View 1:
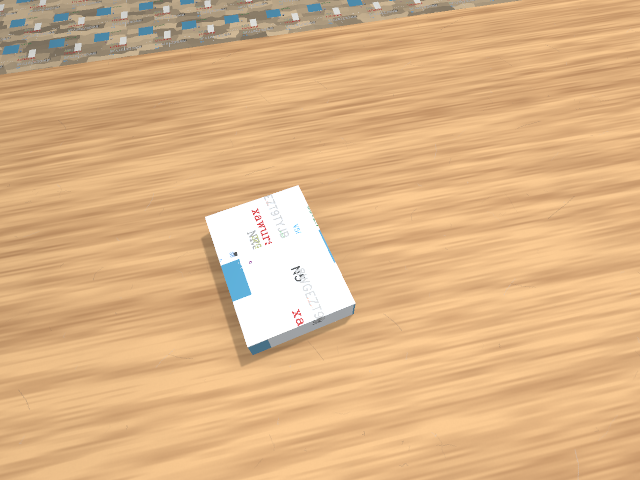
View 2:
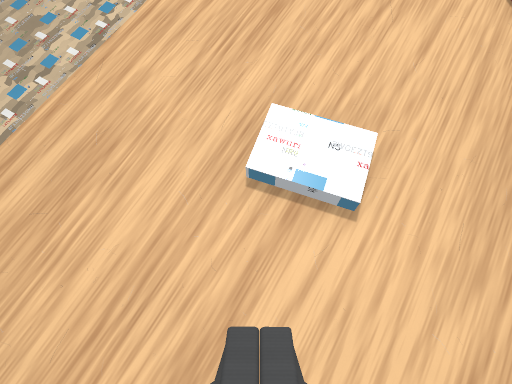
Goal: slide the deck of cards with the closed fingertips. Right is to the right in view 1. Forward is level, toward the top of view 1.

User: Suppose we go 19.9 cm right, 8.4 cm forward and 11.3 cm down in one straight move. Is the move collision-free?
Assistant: Yes
